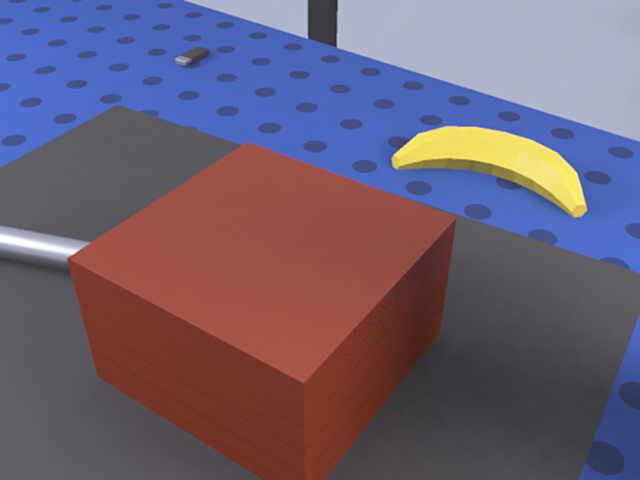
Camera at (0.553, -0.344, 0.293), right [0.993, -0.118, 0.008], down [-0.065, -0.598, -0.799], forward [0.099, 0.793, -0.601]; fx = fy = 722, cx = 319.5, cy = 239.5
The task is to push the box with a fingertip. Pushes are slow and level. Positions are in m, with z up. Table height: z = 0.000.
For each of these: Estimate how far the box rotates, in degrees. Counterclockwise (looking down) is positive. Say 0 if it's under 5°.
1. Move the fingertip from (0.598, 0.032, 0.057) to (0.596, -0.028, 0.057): -12
